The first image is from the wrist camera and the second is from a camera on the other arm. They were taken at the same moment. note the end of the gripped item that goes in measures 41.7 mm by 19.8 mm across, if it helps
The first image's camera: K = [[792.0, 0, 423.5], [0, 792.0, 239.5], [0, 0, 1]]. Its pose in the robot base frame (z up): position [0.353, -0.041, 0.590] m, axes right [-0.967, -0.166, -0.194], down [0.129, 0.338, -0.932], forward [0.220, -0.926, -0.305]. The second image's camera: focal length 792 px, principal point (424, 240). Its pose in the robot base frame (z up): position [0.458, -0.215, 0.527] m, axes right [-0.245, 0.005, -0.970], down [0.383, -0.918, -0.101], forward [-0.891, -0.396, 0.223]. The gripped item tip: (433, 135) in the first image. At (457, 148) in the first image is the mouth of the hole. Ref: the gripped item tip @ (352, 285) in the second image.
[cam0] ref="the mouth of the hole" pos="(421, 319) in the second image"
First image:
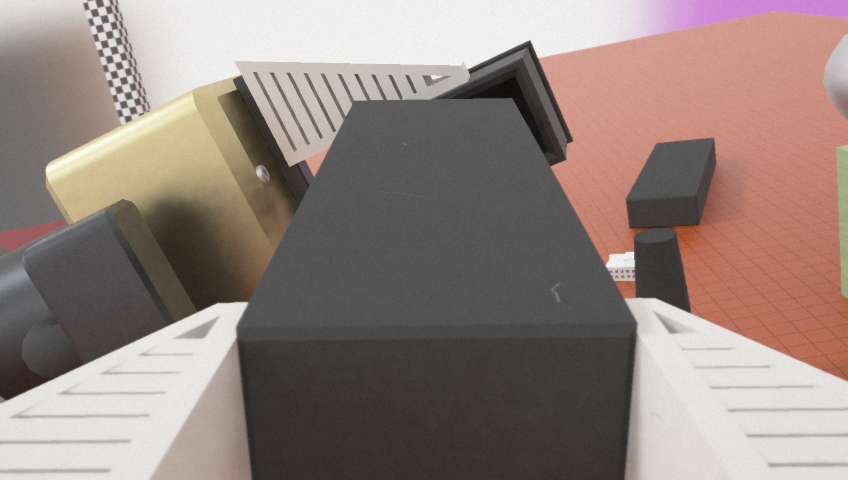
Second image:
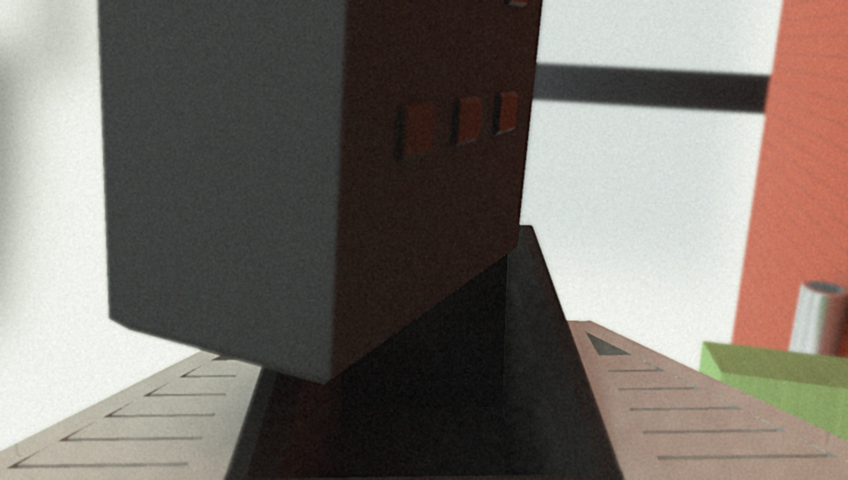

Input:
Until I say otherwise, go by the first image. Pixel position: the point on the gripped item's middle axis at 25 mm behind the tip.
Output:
(433, 157)
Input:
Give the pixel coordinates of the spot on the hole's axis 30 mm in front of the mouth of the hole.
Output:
(441, 175)
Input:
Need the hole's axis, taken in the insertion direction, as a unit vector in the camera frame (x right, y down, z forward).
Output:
[0.17, -0.32, 0.93]
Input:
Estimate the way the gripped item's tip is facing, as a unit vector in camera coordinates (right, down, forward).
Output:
[0.01, -0.34, 0.94]
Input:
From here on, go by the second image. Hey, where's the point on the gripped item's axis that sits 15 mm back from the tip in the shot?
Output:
(359, 130)
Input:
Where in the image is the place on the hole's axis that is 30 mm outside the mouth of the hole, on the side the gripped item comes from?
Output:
(417, 19)
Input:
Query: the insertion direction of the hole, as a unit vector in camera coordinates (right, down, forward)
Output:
[0.01, 0.92, 0.39]
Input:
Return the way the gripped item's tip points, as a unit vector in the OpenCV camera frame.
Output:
[-0.07, 0.96, 0.26]
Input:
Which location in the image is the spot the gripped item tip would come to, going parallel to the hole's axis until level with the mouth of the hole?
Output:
(354, 336)
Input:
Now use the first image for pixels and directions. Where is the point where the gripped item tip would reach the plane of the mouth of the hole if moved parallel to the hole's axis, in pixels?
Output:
(436, 131)
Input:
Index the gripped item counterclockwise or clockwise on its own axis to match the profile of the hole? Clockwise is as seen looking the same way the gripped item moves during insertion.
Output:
Counterclockwise
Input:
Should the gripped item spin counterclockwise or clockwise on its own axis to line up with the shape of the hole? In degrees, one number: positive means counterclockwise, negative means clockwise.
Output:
25
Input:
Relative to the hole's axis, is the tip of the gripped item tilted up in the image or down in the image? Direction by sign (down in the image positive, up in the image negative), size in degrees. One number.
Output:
-1
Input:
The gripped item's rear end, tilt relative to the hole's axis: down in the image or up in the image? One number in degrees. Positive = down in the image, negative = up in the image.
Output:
1
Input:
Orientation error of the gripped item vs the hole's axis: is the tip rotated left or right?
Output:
Left
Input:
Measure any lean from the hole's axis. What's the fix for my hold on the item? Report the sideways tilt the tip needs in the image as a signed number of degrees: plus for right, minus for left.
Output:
9°
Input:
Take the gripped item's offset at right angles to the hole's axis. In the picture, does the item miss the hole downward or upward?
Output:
It misses upward in the picture.
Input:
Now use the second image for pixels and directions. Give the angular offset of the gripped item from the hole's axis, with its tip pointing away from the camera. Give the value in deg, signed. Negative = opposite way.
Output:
-8
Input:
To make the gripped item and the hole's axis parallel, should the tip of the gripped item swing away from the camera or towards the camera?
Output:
Away
